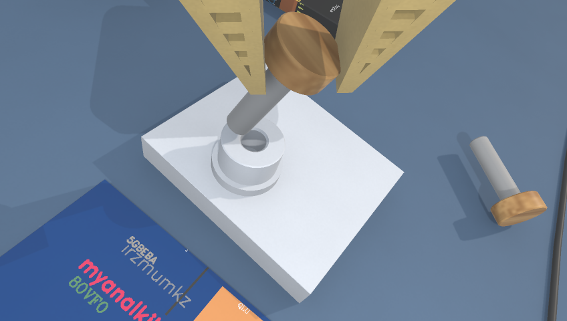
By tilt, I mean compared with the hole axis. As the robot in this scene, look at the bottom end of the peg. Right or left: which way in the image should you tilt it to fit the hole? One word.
right
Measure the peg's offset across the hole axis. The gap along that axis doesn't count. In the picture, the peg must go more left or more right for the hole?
More right
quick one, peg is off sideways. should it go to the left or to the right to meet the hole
to the right
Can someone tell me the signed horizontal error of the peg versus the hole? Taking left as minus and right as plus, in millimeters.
-6.5 mm
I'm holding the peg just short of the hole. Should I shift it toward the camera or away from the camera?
I should shift it toward the camera.
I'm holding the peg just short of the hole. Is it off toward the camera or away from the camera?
It's off away from the camera.
